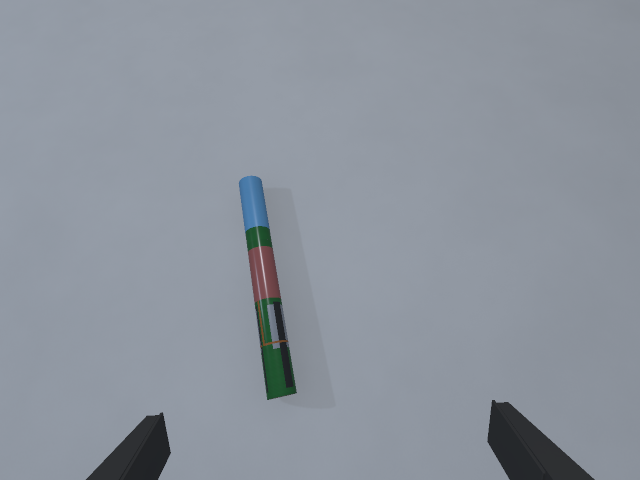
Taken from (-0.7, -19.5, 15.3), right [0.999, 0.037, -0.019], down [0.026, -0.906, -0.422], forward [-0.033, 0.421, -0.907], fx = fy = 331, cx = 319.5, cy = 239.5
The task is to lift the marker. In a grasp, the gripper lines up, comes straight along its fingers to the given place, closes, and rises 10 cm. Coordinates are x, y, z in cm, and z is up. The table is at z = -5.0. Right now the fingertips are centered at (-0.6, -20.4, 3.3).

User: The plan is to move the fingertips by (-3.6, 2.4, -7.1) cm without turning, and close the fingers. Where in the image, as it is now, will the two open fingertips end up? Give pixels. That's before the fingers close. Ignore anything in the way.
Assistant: (169, 365) and (356, 358)

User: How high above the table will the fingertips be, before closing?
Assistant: 1.2 cm

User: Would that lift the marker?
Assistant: Yes

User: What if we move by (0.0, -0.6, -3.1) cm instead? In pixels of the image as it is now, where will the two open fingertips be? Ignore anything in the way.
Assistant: (198, 441) and (456, 431)

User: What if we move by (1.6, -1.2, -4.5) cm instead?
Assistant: (245, 455) and (486, 446)

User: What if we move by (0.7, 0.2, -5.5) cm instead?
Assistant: (233, 416) and (451, 408)
